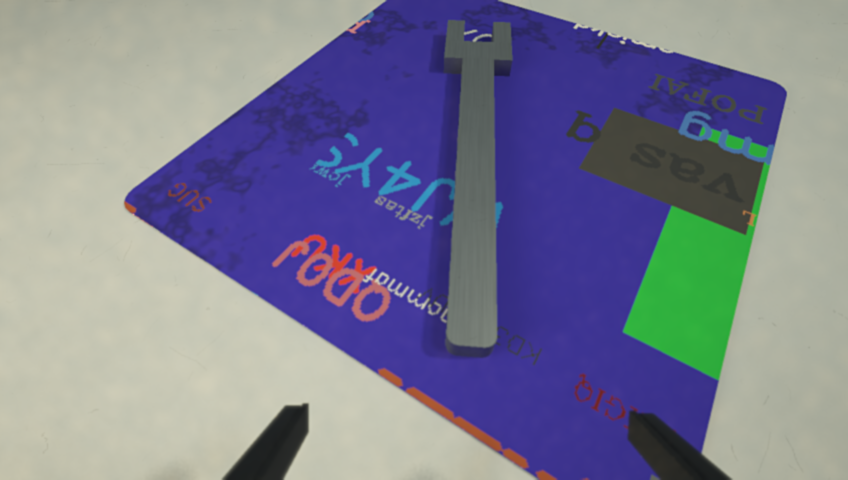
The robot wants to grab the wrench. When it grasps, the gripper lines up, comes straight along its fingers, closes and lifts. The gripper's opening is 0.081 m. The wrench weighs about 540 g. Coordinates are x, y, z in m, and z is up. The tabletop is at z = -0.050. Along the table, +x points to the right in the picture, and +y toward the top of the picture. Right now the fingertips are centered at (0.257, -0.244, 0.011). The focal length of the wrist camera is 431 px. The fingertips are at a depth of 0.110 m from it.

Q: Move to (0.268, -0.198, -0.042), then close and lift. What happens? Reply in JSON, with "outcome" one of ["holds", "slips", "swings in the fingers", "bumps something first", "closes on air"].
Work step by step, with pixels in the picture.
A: Open fingertips: (380, 332) and (576, 336)
Their height above the table: 0.008 m
Way in: clear.
The fingers overlap it by 0.007 m from their tips.
Width at the pads: 0.020 m
Once gripped, the pads press on it head-on.
Weight: about 540 g
Center of mass: (475, 131)
That's more twist than the pads can resist.
Answer: {"outcome": "swings in the fingers"}

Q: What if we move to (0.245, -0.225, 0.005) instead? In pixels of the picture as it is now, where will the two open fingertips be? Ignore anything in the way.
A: (284, 355) and (561, 361)

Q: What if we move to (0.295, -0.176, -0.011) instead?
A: (446, 245) and (656, 249)
